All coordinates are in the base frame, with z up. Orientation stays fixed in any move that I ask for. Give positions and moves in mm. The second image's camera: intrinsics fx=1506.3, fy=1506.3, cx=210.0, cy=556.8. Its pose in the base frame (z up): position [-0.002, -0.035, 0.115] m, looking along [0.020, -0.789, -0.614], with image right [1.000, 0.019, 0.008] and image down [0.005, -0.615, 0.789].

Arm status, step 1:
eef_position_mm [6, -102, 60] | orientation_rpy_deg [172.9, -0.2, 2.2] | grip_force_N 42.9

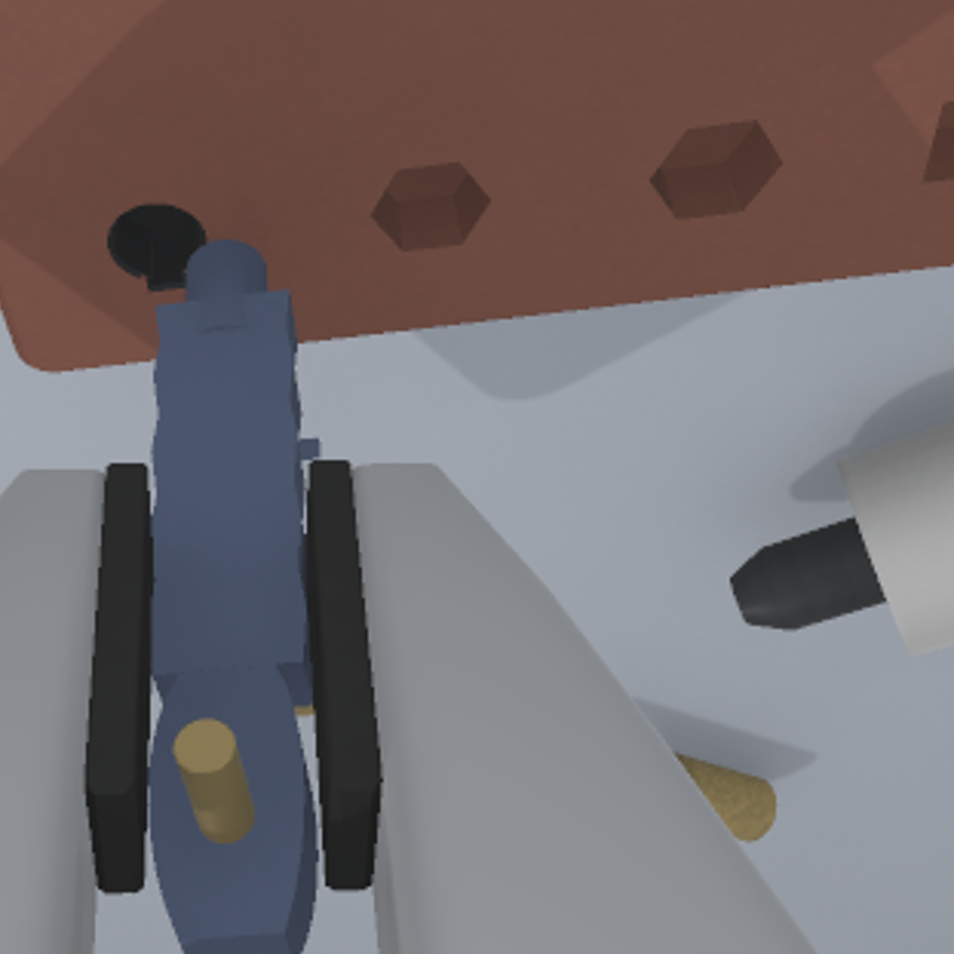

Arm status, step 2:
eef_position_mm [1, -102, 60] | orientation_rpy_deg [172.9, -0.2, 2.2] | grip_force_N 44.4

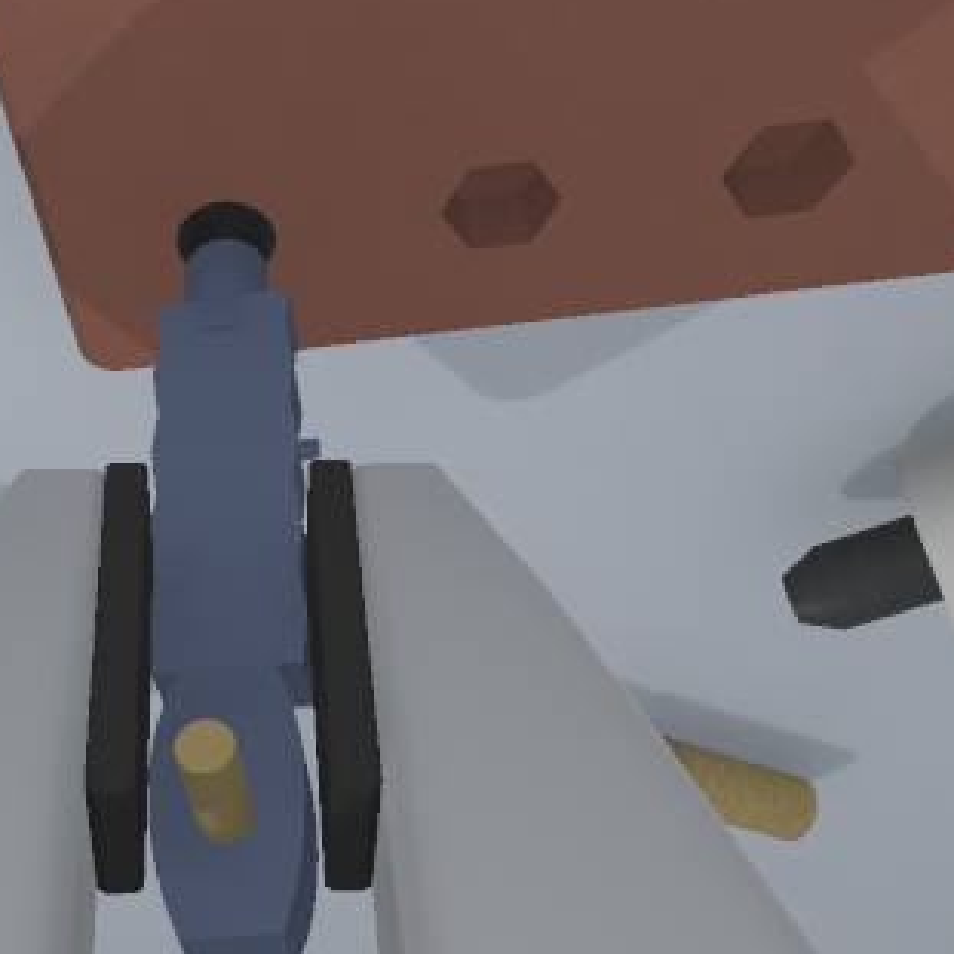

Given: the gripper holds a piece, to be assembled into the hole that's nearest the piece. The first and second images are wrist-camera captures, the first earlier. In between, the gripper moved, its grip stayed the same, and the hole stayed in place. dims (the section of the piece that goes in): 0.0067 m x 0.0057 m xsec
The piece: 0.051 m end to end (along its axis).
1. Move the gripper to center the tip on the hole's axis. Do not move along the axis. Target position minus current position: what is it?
[0, 0, 0]
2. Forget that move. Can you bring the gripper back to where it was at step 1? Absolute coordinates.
[6, -102, 60]
